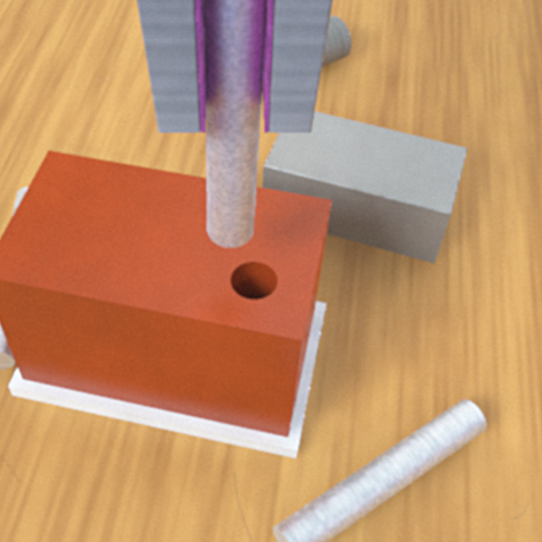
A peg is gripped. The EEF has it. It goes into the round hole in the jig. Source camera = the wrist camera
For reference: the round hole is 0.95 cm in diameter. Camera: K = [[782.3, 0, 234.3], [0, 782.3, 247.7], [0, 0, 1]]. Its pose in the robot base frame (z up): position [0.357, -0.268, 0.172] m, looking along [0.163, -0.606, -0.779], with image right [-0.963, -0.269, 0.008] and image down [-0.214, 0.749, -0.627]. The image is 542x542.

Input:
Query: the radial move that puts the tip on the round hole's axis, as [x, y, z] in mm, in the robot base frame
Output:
[-4.8, -0.5, 0.0]

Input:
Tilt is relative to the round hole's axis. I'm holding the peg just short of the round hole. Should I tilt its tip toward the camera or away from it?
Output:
Toward the camera.

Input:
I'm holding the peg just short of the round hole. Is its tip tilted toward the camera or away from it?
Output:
Away from the camera.

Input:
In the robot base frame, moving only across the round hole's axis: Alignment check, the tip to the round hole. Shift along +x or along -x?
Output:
-x

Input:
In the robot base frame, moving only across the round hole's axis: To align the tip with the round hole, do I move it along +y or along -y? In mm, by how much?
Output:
-y, 0.5 mm

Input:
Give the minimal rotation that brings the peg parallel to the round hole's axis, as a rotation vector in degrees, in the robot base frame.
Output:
[2, 1, 0]

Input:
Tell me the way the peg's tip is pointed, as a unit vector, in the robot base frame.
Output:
[0.02, -0.03, -1.00]

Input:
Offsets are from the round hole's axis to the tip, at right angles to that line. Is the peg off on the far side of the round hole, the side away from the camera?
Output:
Yes

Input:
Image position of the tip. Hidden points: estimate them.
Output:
(230, 229)

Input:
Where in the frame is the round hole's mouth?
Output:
(254, 280)

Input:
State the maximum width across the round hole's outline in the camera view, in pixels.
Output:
47 px

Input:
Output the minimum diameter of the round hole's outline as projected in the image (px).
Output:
38 px

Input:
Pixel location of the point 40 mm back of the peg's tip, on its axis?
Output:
(234, 57)

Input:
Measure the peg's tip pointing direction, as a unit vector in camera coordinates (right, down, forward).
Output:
[-0.02, 0.60, 0.80]

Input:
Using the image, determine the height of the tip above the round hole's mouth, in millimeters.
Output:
14.8 mm

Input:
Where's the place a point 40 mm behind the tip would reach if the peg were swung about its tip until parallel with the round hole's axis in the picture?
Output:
(231, 52)
